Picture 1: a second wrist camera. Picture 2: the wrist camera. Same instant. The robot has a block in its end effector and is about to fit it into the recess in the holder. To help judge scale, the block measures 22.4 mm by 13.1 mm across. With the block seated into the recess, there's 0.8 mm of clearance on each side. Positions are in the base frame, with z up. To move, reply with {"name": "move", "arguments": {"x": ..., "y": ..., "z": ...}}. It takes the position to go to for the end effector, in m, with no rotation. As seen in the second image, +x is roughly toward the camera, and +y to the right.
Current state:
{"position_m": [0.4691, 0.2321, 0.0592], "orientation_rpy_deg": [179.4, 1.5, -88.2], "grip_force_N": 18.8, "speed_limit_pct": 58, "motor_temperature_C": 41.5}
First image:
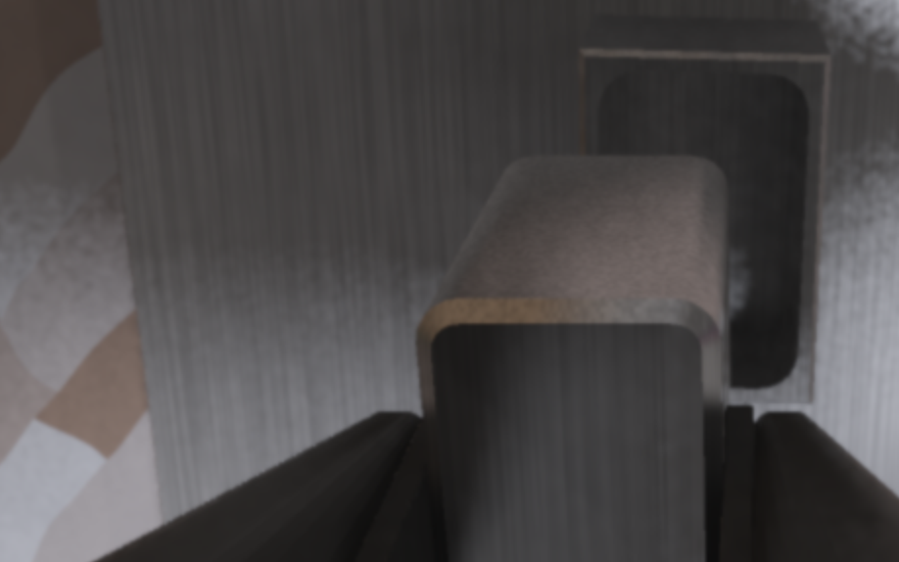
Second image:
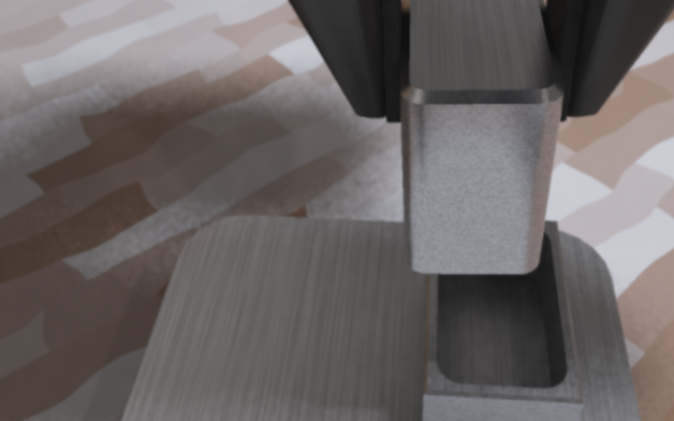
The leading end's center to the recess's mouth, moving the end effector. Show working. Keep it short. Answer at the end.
Now at [0.4691, 0.2321, 0.0592]
Move by [0.0000, 0.0048, -0.0176]
x: 0.4691 + 0.0000 = 0.4691
y: 0.2321 + 0.0048 = 0.2369
z: 0.0592 - 0.0176 = 0.0416
So: {"name": "move", "arguments": {"x": 0.4691, "y": 0.2369, "z": 0.0416}}
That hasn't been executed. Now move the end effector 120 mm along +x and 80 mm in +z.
{"name": "move", "arguments": {"x": 0.5891, "y": 0.2321, "z": 0.1392}}
